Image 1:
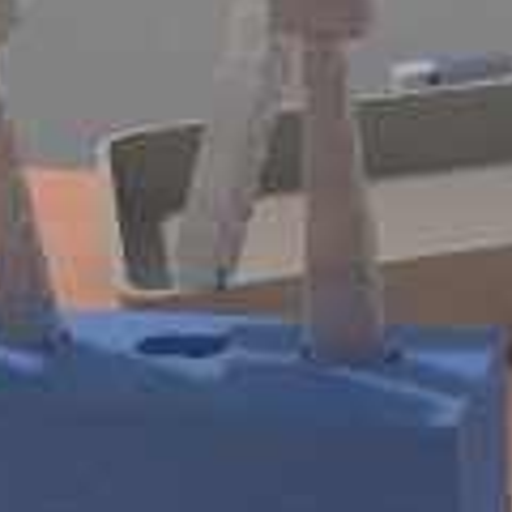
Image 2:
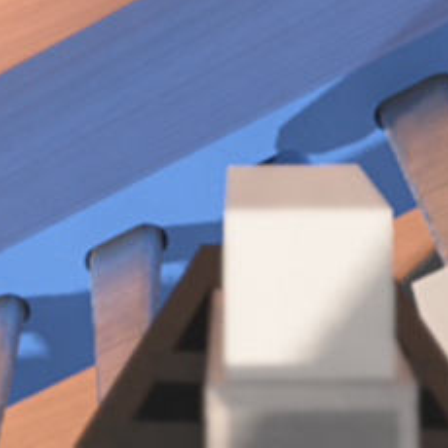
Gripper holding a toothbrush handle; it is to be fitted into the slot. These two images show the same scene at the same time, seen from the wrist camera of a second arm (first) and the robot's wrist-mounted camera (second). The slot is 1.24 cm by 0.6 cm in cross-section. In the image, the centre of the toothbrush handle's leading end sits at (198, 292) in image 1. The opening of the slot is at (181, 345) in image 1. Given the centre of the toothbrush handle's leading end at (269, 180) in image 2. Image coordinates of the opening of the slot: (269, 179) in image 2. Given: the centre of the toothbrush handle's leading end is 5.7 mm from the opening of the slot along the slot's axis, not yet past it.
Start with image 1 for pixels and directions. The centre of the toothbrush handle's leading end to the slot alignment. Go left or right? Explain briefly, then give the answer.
Leading end at (198, 292), slot at (181, 345)
Gap along the axis ≈ 5.7 mm
Pushed straight in, it lands at (203, 333)
Its miss has a component of 23.1 px right
Scale that way ≈ 7.92 px/mm
Offset = 23.1 / 7.92 = 2.9 mm
Answer: Left

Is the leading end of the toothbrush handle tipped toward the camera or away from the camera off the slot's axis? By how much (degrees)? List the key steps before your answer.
If it were straight, the toothbrush handle would be seen about 66° from end-on
It's seen about 86° from end-on
Its tail end leans 86 - 66 = 20° away from the camera, so its leading end points toward the camera
Answer: Toward, 20°

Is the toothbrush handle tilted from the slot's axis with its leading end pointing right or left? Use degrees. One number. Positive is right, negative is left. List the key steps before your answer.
Leading end at (198, 292)
30 mm back along its center line: (256, 60)
If it were straight, that would be at (169, 66)
The difference has a component of 88.9 px right
At about 8.28 px/mm, that's 88.9 / 8.28 = 10.7 mm
Its tail end leans asin(10.7 / 30) = 21° that way, so its leading end points left
Answer: -21

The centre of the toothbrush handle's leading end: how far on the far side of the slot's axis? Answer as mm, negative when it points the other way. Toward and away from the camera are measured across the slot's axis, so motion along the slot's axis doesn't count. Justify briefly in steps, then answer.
Image 1: leading end at (198, 292), slot at (181, 345)
Image 2: leading end at (269, 180), slot at (269, 179)
Let g be the gap along the axis, d the offset away from image 1's camera, and s the offset to the right in image 1
s ≈ 2.9 mm
In image 1 it looks 6.3 mm out along the axis: 0.9 g + 0.43 d = 6.3
In image 2 it looks 0.1 mm out along the axis: 0.59 g - 0.54 d - 0.6 s = 0.1
Solving: g = 5.7 mm, d = 2.8 mm
Answer: 2.8

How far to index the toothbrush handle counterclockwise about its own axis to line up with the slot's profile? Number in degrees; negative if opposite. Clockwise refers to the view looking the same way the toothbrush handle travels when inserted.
30

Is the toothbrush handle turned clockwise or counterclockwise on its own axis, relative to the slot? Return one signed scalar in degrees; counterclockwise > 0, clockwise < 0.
-30

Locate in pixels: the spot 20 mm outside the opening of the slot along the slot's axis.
(161, 198)

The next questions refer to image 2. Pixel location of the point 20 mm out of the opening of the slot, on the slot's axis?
(283, 277)

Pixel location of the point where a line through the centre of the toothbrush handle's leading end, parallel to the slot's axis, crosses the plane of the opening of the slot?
(265, 154)
